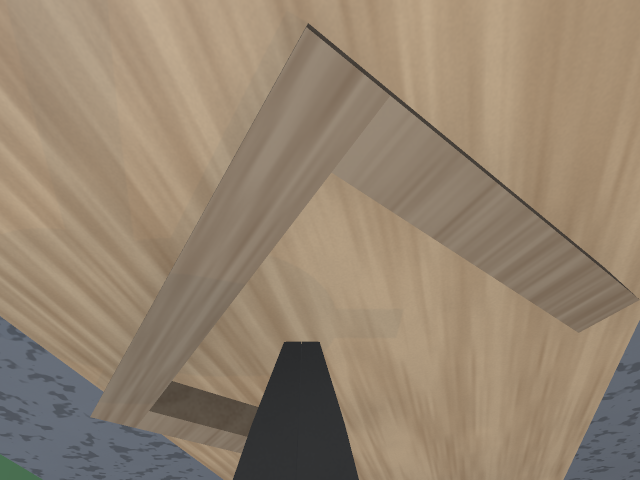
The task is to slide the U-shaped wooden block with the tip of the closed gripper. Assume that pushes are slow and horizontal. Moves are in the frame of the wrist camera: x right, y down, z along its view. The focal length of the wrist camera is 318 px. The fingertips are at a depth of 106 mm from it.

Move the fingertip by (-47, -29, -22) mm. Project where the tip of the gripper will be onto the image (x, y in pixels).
(117, 266)

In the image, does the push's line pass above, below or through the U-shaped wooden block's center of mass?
Through it

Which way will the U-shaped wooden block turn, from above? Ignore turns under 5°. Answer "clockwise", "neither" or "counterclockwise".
neither
